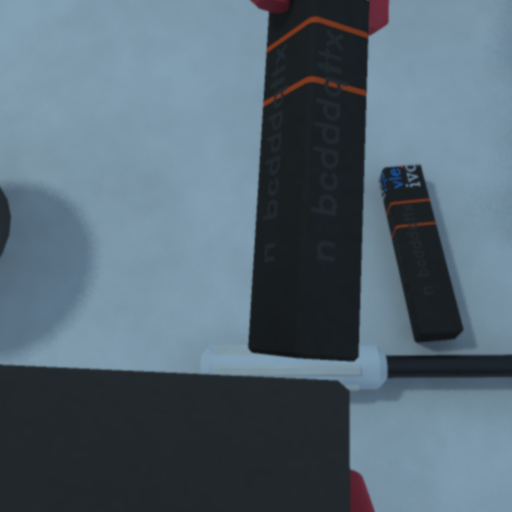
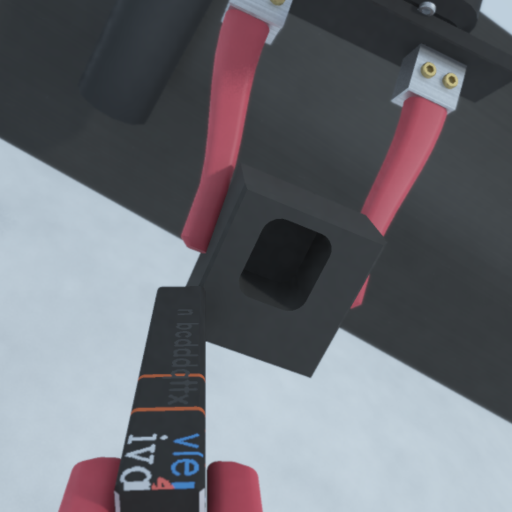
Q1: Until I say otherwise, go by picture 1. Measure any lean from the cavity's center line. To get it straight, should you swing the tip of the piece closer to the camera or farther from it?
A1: closer

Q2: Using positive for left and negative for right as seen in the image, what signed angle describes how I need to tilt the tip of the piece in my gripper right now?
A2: -2°

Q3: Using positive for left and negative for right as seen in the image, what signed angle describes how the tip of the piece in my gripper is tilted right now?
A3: 2°

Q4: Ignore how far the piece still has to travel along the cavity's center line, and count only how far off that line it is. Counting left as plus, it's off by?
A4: -17 mm

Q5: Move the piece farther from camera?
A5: No
